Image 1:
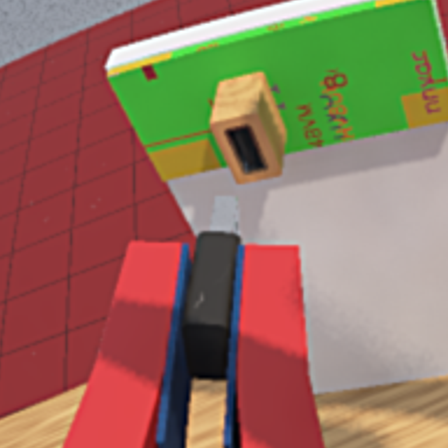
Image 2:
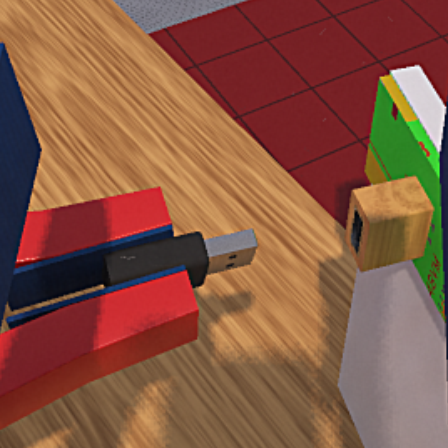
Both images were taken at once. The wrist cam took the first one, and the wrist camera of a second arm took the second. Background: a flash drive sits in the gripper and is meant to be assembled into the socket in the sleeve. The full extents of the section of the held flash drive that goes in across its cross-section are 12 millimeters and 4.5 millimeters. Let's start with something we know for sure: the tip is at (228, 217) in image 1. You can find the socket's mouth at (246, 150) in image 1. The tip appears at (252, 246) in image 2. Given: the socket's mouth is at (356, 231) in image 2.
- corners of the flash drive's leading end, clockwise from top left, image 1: (215, 195), (238, 195), (240, 239), (218, 238)
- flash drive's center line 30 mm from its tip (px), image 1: (210, 336)
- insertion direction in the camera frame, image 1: [0.04, -0.73, 0.68]
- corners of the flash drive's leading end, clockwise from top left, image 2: (253, 227), (258, 245), (251, 264), (246, 247)
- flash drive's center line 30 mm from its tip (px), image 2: (123, 277)
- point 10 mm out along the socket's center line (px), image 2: (318, 240)
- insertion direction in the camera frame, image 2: [0.92, -0.18, 0.34]
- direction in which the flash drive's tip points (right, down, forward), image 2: [0.92, -0.18, 0.34]
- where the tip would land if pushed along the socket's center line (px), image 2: (358, 221)
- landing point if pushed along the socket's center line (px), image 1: (241, 137)
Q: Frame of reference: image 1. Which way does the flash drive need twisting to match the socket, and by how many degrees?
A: Counterclockwise, 18°
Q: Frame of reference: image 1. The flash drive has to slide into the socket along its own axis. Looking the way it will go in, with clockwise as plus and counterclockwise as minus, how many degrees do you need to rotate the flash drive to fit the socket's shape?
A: -18°
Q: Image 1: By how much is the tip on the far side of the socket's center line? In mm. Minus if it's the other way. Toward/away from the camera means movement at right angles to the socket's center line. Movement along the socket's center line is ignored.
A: -3.5
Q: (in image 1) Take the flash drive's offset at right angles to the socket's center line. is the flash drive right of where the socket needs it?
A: no
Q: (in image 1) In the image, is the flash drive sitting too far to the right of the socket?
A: No
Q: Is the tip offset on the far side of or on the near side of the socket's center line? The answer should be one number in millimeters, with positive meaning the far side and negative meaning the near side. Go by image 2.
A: -3.1
